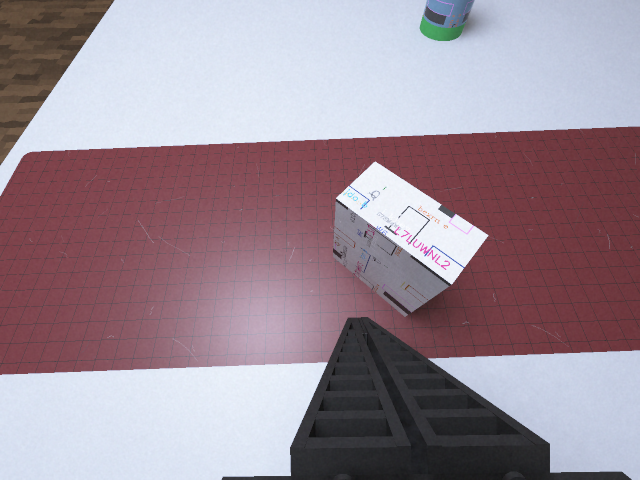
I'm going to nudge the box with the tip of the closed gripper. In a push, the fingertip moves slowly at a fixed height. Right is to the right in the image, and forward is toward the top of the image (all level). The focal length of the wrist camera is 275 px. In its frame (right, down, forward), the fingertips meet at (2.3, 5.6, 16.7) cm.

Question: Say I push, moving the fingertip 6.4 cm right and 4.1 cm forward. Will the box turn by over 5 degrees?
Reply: Yes

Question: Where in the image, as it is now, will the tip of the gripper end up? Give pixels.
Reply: (450, 267)

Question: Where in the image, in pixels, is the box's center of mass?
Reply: (391, 248)

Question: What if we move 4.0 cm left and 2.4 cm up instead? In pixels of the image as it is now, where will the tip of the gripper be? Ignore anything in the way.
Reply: (288, 326)

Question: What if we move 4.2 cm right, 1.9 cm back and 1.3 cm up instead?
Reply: (441, 365)

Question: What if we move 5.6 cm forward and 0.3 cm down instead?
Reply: (353, 249)

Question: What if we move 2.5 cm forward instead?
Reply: (355, 291)

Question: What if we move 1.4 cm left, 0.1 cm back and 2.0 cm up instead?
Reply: (336, 329)
